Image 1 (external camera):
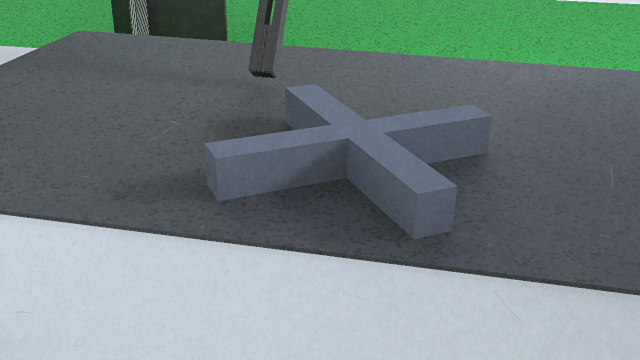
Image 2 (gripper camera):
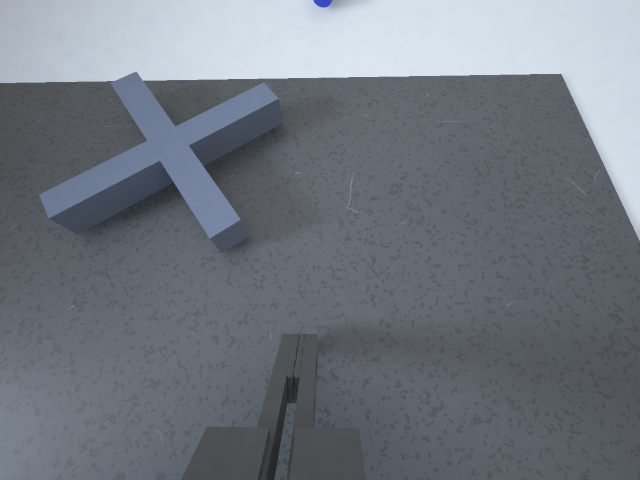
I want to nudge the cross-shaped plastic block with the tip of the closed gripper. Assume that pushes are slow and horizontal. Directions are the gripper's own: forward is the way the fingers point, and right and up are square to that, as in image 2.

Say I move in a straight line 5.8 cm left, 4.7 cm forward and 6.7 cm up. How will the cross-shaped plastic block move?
It slides along with almost no turn.
